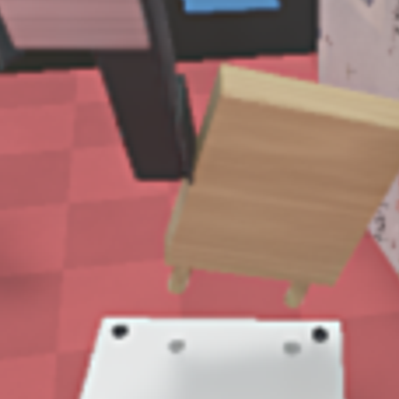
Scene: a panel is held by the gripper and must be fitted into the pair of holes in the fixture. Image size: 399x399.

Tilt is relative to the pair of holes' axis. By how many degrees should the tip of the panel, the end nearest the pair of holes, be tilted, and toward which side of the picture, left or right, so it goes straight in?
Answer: 16° to the right
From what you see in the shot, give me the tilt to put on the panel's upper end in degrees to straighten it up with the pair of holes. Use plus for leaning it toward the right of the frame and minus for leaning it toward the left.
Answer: -16°
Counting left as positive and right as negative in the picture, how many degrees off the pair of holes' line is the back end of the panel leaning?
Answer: -16°
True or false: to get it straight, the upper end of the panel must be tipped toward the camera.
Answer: False
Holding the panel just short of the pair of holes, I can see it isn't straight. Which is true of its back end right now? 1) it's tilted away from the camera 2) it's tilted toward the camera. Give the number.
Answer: 2
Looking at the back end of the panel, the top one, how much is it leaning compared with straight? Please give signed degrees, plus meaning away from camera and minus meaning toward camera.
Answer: -11°
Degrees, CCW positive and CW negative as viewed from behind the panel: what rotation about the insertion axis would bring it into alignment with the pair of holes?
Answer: -7°
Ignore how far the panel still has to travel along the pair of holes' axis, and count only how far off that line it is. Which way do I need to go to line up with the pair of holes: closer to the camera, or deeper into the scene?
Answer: Closer to the camera.
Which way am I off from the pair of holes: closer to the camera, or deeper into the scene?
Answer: Deeper into the scene.
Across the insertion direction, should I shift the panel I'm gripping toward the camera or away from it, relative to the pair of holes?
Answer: I should shift it toward the camera.
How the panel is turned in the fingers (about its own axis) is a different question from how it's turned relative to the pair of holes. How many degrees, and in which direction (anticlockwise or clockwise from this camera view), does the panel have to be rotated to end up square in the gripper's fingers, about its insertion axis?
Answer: 5°, clockwise
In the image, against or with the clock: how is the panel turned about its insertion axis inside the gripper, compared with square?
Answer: against the clock
